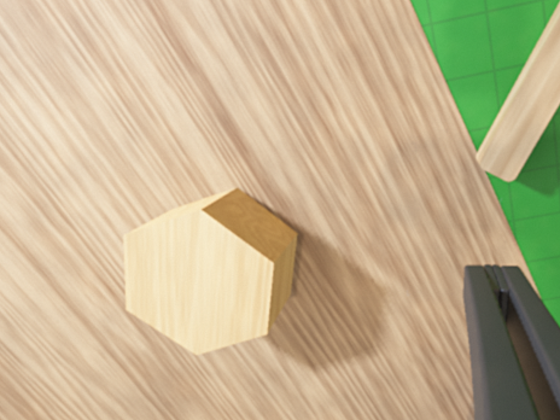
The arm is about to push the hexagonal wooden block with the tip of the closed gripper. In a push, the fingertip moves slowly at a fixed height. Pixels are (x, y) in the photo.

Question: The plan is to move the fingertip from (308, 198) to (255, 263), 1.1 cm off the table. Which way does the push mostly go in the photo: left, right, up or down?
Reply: down

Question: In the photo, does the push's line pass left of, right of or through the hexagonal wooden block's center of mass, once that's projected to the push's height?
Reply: Right of it

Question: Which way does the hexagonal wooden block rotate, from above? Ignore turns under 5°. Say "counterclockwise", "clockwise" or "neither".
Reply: clockwise
